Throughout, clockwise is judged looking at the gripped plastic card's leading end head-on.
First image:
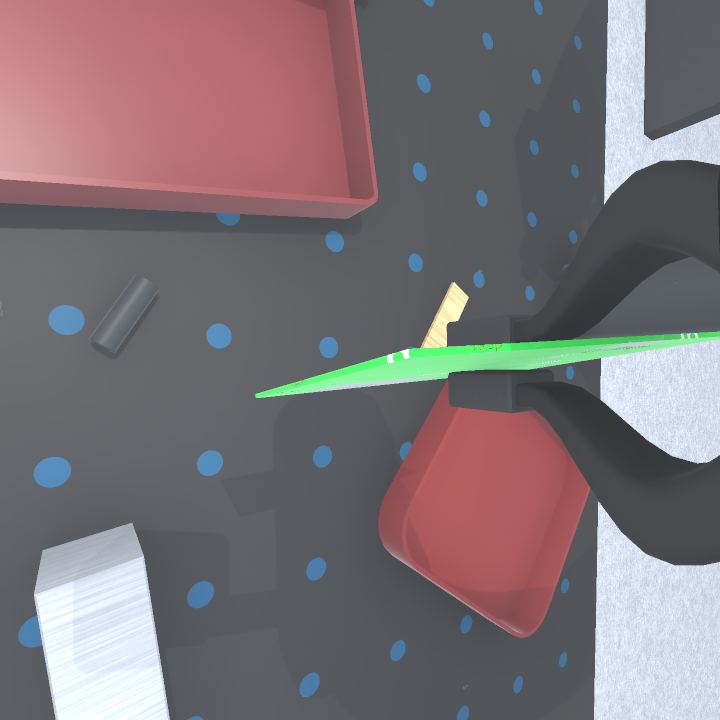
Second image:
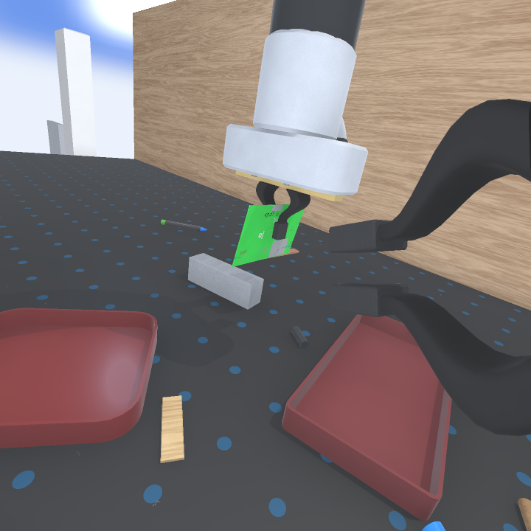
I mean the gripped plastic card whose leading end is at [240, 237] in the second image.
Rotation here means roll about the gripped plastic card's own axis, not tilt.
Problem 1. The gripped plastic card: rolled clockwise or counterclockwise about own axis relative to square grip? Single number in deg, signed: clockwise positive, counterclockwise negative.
8
